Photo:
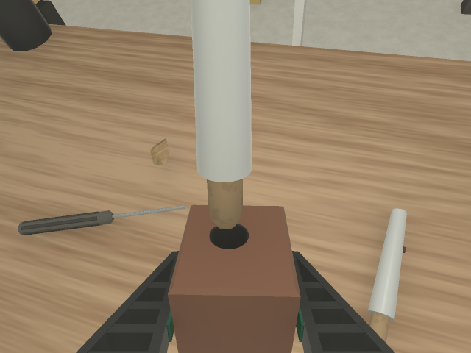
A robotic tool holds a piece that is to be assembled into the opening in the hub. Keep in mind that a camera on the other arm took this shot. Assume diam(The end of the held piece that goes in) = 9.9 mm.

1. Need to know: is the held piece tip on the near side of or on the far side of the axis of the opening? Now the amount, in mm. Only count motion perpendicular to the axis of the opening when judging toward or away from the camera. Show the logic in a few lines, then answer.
Tip at (225, 222), opening at (229, 235)
Gap along the axis ≈ 3.7 mm
Pushed straight in, it lands at (226, 232)
Its miss has a component of 3.1 px to the far side
Scale that way ≈ 2.21 px/mm
Offset = 3.1 / 2.21 = 1.4 mm
Final answer: Far side, 1.4 mm
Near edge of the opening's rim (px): (229, 248)
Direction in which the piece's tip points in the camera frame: [0.00, 0.86, 0.51]
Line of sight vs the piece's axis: 50 degrees
